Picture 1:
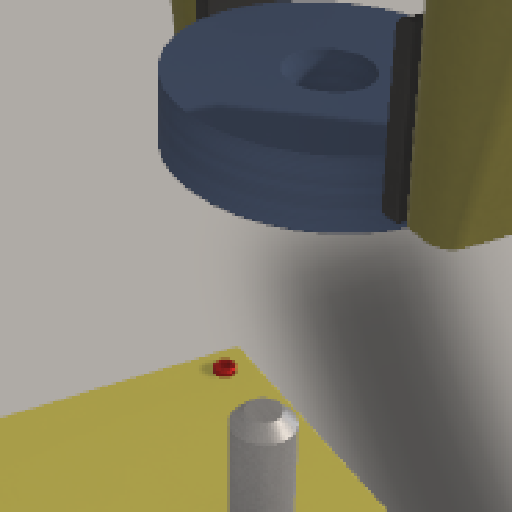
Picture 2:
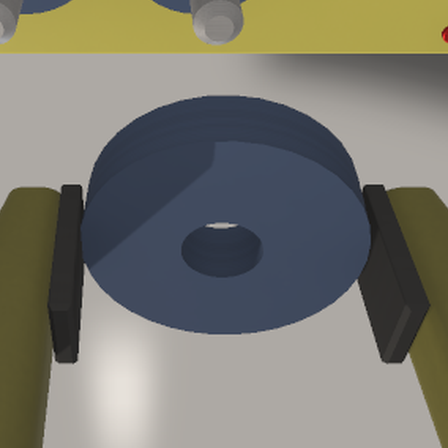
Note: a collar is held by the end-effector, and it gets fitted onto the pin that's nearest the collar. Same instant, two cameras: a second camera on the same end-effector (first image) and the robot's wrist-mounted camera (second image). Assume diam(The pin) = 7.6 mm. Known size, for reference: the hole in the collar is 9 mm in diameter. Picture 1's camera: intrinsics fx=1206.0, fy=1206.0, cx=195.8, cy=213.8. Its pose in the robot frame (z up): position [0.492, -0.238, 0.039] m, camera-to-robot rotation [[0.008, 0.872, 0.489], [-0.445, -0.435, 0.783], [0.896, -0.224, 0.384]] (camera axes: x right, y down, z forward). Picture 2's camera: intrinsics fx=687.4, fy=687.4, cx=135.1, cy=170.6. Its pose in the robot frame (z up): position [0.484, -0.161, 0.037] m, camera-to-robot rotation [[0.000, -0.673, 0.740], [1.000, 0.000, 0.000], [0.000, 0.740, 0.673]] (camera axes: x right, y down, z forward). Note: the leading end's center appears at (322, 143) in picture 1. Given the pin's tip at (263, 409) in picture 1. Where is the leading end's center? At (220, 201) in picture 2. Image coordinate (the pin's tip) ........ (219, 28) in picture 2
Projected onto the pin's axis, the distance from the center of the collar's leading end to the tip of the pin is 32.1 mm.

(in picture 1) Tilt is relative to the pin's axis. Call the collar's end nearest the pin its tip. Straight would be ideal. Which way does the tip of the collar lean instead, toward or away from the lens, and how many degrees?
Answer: Away from the lens, 4°

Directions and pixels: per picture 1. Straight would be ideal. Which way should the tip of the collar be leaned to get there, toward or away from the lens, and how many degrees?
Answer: Toward the lens, 4°

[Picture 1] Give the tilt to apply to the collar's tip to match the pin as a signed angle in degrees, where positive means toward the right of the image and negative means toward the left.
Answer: +2°

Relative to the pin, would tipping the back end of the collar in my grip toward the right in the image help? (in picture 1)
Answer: No

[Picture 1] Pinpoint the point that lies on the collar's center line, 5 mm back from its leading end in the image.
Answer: (327, 96)

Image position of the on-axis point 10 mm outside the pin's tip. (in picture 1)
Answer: (265, 333)

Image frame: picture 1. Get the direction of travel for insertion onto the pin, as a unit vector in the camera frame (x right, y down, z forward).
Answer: [0.01, 0.87, 0.49]

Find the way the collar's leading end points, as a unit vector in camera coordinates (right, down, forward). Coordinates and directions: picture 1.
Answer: [-0.03, 0.84, 0.55]

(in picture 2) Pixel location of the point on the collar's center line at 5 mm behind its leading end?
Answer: (221, 233)

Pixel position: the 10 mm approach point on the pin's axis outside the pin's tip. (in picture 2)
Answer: (225, 66)

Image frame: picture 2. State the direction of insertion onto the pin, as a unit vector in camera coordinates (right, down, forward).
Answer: [0.00, -0.67, 0.74]

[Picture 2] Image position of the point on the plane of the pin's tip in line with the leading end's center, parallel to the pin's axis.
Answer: (201, 54)

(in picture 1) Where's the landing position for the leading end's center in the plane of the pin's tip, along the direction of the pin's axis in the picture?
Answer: (309, 410)
